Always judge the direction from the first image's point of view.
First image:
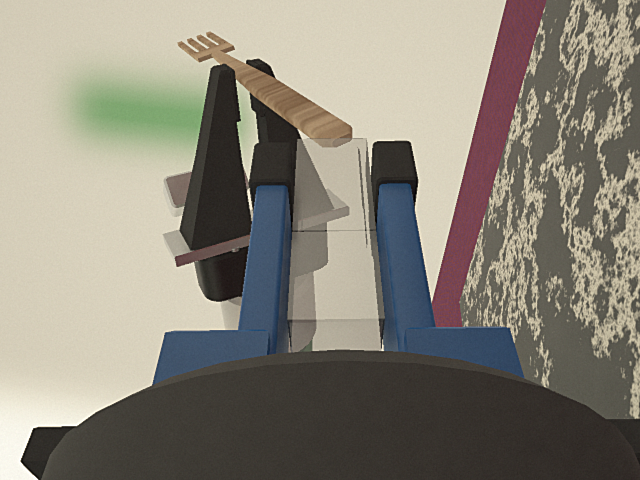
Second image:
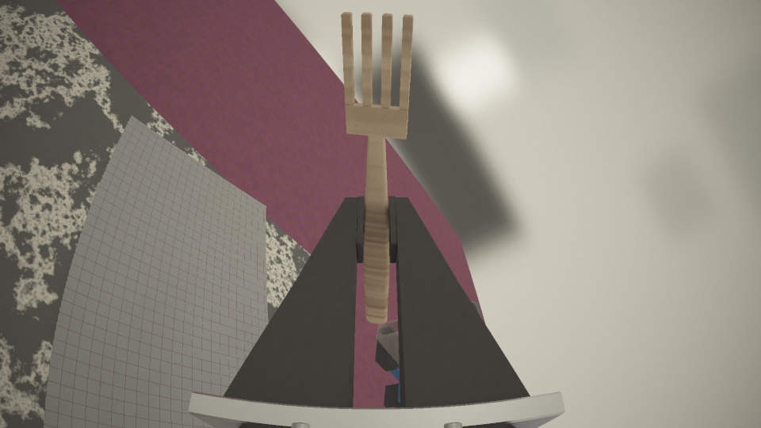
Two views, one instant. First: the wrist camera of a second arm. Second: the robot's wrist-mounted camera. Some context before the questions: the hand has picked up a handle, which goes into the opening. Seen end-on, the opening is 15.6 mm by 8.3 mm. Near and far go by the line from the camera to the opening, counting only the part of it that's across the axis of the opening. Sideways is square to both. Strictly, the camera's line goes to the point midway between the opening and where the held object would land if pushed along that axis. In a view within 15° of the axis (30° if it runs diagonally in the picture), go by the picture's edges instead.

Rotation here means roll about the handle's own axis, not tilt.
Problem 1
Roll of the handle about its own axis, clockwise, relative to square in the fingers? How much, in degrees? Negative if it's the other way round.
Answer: -10
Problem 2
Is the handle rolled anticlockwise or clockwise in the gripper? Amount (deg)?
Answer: 10° anticlockwise
